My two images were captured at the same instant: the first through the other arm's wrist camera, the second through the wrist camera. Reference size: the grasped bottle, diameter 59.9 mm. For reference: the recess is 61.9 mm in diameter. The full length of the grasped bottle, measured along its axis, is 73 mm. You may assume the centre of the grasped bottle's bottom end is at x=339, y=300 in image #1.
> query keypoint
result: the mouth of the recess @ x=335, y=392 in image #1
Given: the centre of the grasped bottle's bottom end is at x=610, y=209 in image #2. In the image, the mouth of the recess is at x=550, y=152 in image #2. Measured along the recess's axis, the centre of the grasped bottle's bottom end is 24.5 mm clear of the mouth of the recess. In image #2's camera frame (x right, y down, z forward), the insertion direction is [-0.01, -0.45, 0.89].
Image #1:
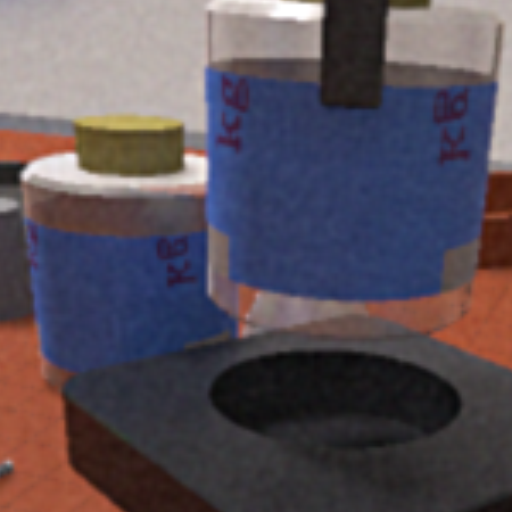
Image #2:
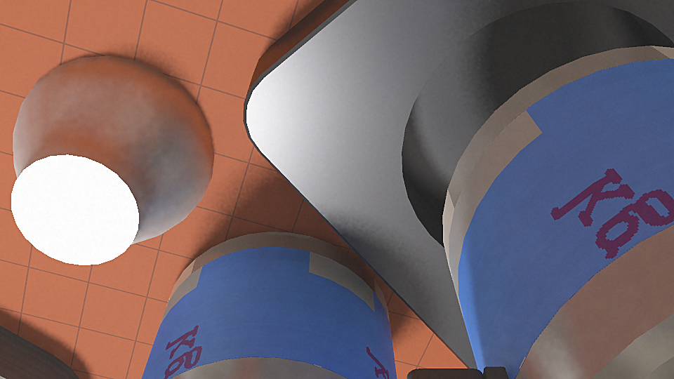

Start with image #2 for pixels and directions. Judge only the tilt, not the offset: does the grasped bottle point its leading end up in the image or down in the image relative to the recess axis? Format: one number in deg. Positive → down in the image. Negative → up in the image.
0

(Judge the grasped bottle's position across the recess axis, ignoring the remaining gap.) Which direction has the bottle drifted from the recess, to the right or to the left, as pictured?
It has drifted to the right.

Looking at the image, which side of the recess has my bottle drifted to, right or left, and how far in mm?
Right, 4 mm
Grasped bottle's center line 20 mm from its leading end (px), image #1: x=344, y=212
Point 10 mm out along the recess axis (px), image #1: x=337, y=354
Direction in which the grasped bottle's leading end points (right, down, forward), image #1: [-0.04, 0.88, 0.47]
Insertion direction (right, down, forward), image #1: [-0.04, 0.88, 0.47]
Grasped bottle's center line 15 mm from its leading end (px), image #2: x=644, y=255
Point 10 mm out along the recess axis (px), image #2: x=564, y=173
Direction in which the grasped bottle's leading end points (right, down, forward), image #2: [-0.02, -0.45, 0.89]
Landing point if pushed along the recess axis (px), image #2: x=567, y=153
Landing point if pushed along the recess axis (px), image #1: x=334, y=398

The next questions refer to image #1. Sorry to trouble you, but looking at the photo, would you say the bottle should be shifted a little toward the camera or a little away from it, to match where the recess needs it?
away

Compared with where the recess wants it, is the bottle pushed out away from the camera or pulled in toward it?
Pulled in
